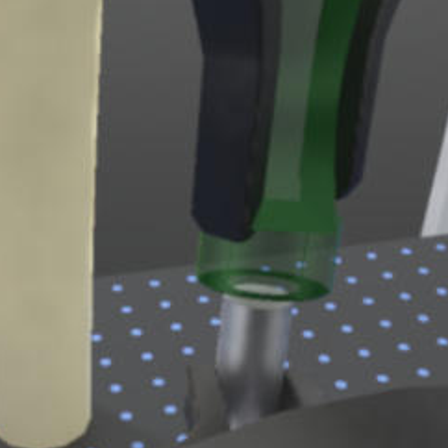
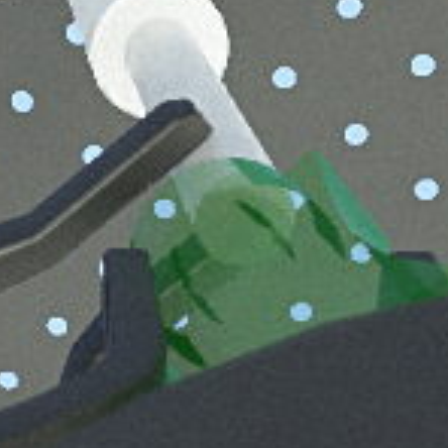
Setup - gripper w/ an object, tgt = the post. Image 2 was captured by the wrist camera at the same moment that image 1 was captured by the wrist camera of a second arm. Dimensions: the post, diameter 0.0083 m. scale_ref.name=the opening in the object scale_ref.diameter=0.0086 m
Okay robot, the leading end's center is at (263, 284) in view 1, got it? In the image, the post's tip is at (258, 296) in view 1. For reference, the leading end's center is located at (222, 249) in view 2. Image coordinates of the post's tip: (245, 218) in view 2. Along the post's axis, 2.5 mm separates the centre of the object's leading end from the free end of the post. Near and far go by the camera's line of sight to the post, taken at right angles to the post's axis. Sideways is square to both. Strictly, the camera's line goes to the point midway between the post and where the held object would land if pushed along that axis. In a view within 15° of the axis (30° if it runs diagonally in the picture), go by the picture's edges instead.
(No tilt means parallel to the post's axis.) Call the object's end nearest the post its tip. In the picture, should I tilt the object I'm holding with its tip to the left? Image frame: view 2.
No

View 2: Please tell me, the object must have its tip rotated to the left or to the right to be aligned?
To the right.

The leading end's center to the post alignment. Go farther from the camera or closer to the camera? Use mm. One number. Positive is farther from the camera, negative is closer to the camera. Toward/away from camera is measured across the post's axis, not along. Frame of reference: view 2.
0

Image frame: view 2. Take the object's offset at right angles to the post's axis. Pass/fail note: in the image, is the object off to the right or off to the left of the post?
Off to the left
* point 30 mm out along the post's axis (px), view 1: (291, 29)
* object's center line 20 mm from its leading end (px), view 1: (286, 104)
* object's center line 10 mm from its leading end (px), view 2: (254, 289)
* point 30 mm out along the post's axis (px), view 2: (323, 370)
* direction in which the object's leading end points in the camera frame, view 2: [-0.12, -0.37, 0.92]
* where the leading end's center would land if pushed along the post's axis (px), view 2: (217, 238)
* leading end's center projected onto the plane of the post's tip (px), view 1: (260, 304)

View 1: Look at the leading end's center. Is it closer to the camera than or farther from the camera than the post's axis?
closer

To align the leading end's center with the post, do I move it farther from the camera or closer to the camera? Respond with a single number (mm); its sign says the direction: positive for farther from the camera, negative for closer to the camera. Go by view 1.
+3

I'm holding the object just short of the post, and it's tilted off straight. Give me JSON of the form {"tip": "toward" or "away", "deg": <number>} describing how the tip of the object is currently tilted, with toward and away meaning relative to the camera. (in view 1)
{"tip": "toward", "deg": 6}

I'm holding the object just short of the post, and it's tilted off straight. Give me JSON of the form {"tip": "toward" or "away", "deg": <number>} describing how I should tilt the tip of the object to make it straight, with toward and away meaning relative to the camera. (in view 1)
{"tip": "away", "deg": 6}
